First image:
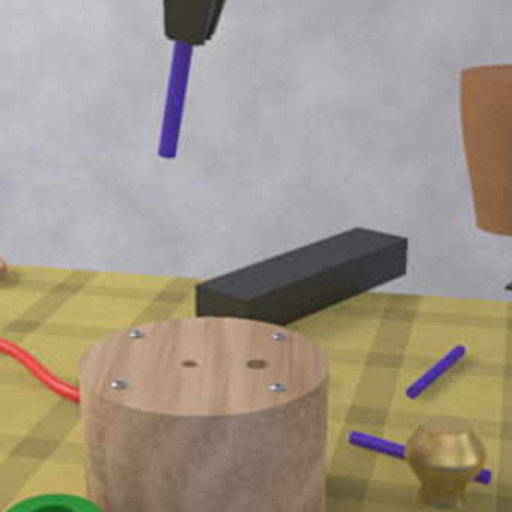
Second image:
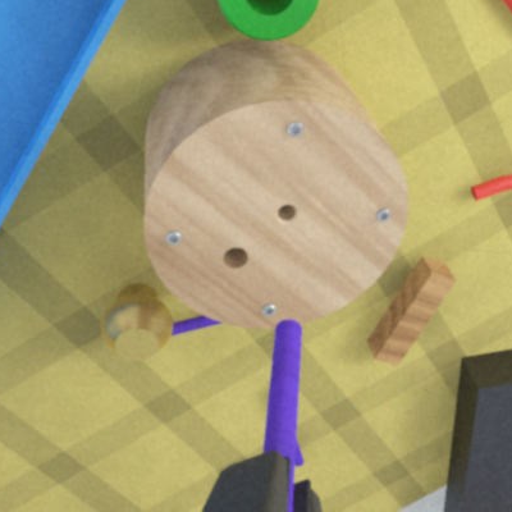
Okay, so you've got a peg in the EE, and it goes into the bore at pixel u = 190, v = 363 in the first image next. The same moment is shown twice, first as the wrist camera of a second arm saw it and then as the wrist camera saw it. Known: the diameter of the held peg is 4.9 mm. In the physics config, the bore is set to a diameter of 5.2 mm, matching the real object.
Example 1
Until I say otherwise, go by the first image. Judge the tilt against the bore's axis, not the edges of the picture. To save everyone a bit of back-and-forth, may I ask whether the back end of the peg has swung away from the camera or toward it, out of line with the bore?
Toward
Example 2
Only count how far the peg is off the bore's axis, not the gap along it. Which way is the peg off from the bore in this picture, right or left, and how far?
Left, 5.4 mm
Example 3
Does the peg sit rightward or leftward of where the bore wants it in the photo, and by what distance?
Leftward, 5.4 mm
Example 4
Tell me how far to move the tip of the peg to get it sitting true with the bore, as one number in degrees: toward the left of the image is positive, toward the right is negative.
-10°
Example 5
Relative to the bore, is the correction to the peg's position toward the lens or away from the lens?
Away from the lens
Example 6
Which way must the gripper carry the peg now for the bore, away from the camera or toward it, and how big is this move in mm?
Away from the camera, 19.6 mm.
